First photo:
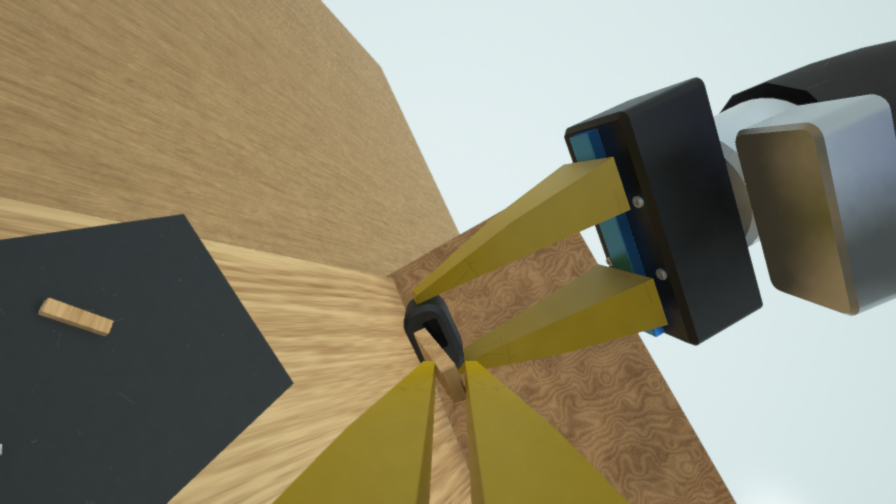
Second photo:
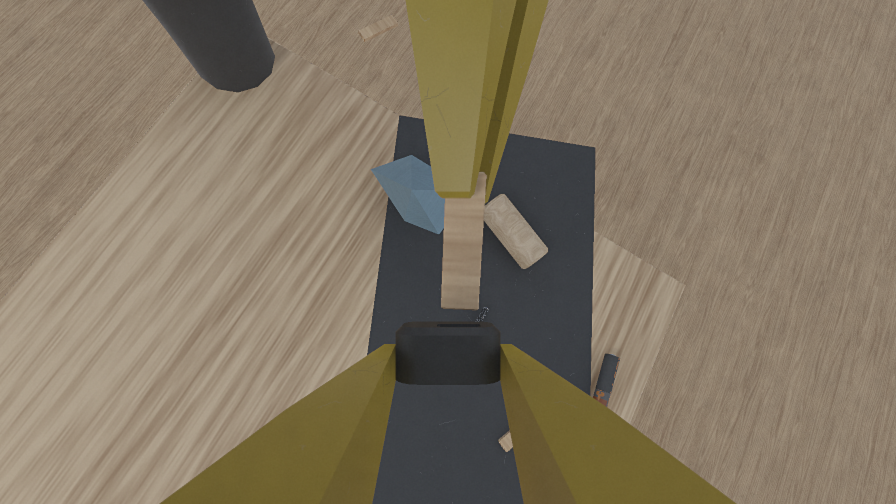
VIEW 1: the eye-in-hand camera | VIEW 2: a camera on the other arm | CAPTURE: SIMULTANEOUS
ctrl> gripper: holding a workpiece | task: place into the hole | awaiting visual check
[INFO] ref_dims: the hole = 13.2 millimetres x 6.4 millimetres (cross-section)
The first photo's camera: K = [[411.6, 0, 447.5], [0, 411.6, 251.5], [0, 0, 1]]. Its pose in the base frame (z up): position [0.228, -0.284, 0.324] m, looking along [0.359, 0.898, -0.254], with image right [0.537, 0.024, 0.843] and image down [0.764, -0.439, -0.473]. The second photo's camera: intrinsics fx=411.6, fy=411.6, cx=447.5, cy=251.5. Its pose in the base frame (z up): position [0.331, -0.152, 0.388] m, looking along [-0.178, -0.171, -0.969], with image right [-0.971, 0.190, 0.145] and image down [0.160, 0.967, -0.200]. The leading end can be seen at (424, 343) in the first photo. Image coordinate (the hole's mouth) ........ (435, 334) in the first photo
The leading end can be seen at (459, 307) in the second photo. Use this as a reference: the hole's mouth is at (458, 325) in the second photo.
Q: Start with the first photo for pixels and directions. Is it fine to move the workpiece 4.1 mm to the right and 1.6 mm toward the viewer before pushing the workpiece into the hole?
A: Not yet. Swing the workpiece's rear end 13° to the left and 9° away from the viewer, pivoting on its leading end. Twist it 2° anticlockwise, as seen from its rear end. Then make that move, and push it straight in.
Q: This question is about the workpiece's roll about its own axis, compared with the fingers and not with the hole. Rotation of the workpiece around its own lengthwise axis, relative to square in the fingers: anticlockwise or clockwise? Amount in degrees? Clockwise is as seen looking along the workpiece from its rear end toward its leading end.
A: 22° anticlockwise
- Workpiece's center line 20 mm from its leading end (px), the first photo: (436, 360)
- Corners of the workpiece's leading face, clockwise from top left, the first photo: (414, 333), (423, 329), (433, 353), (425, 357)
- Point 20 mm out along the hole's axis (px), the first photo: (435, 358)
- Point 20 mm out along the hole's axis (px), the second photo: (458, 259)
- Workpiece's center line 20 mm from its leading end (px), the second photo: (462, 245)
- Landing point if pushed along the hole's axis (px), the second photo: (459, 323)
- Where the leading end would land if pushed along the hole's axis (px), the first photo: (424, 337)
